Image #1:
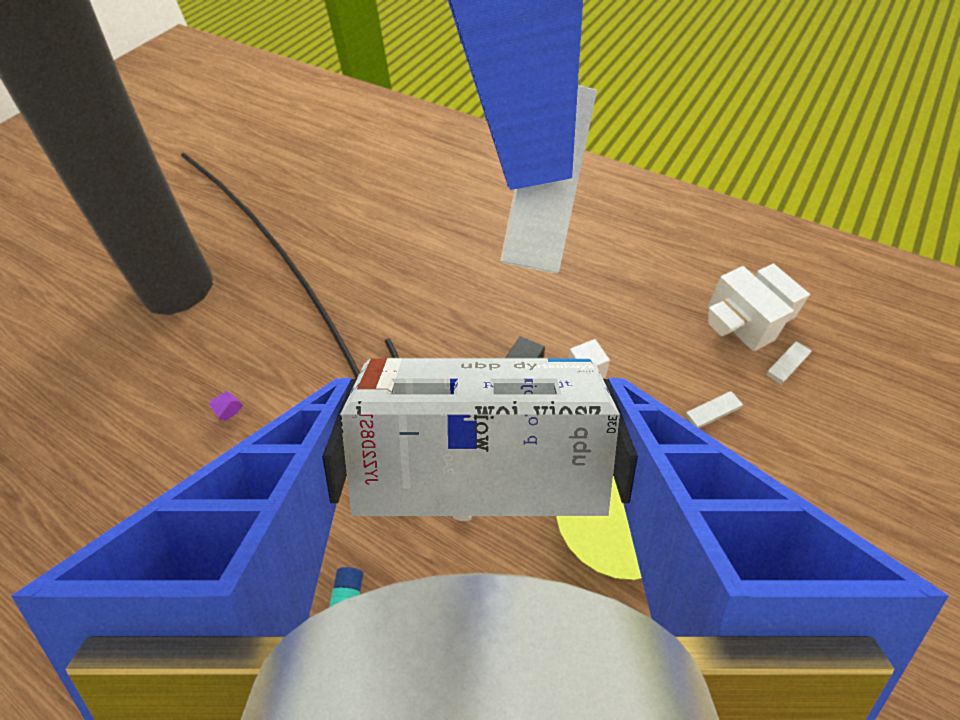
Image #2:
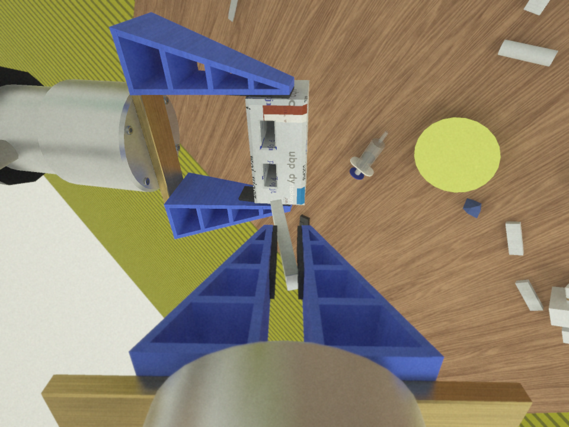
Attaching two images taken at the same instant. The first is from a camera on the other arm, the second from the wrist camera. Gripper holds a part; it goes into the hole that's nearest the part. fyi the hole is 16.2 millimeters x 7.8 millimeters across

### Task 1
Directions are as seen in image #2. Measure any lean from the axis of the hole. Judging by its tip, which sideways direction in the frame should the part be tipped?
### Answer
Right
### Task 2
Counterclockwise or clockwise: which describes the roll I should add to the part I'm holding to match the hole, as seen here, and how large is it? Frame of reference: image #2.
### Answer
Clockwise, 4°.
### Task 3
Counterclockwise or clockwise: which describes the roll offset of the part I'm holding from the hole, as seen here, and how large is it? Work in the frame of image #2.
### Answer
Counterclockwise, 4°.
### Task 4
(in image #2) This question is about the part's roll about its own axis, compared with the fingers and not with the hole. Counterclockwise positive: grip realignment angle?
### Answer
-4°
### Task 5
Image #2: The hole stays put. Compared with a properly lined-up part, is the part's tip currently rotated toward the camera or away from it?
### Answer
The tip is rotated 8° toward the camera.
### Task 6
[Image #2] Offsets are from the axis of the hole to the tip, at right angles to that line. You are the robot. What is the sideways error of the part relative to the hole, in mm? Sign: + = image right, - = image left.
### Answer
+7 mm
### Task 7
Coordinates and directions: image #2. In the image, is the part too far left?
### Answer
No
